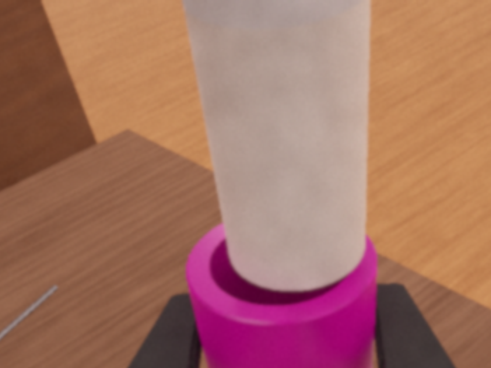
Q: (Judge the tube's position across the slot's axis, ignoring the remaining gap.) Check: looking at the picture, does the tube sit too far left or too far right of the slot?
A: Too far right
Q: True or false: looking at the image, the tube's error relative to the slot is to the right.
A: True
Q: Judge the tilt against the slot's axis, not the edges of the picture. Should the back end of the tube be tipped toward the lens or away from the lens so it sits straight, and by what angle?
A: Away from the lens, 2.5°
